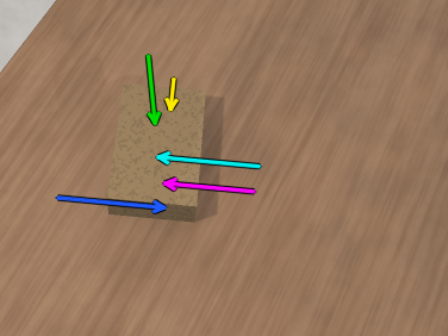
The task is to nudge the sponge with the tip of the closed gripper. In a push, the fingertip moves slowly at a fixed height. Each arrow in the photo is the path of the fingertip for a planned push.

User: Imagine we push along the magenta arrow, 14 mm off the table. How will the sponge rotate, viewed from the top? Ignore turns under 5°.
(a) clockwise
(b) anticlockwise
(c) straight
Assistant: a

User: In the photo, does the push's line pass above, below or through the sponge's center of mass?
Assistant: Below it

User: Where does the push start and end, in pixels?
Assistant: From (253, 191) to (165, 183)
